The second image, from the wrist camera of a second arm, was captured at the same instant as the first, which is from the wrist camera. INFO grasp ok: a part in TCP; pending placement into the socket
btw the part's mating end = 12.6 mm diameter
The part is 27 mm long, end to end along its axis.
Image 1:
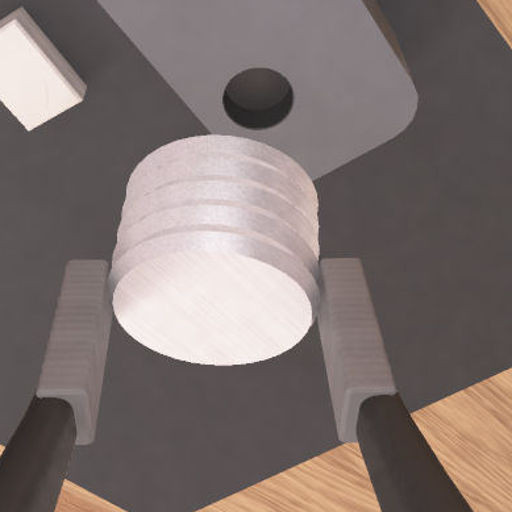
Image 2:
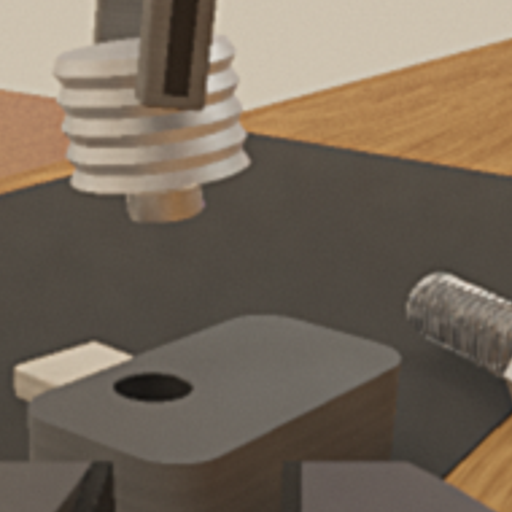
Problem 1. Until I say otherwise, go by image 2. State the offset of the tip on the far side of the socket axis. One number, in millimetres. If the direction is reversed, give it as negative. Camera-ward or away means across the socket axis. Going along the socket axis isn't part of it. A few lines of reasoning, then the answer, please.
Image 2: tip at (166, 213), socket at (153, 386)
Image 1: tip at (224, 173), socket at (258, 99)
Let g be the gap along the axis, d the offset away from image 2's camera, and s the offset to the right in image 2
s ≈ 1.9 mm
In image 2 it looks 29.5 mm out along the axis: 0.93 g + 0.38 d = 29.5
In image 1 it looks -6.1 mm across the axis (right is positive): -0.95 d + 0.31 s = -6.1
Solving: g = 28.8 mm, d = 7.0 mm
=> 7.0
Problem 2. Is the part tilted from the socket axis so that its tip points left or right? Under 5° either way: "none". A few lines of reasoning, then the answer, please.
Tip at (166, 213)
10 mm back along its center line: (158, 154)
If it were straight, that would be at (167, 154)
The difference has a component of 9.4 px left
At about 6.05 px/mm, that's 9.4 / 6.05 = 1.6 mm
Its rear end leans asin(1.6 / 10) = 9° that way, so its tip points right
=> right
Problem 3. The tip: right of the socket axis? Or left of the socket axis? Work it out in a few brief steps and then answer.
Tip at (166, 213), socket at (153, 386)
Gap along the axis ≈ 29.0 mm
Pushed straight in, it lands at (164, 372)
Its miss has a component of 10.6 px right
Scale that way ≈ 5.71 px/mm
Offset = 10.6 / 5.71 = 1.9 mm
=> right
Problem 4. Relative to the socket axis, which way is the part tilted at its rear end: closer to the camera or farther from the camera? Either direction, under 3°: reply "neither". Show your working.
If it were straight, the part would be seen about 75° from end-on
It's seen about 77° from end-on
Its rear end leans 77 - 75 = 2° farther from the camera, so its tip points closer to the camera
=> neither
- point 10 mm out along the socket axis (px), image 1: (259, 128)
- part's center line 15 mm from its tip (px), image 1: (217, 244)
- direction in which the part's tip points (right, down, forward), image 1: [0.08, -0.76, 0.65]
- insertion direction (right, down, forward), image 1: [0.03, -0.65, 0.76]
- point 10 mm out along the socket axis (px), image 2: (154, 332)
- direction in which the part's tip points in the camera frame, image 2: [0.10, 0.91, 0.40]
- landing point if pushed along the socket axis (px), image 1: (225, 83)
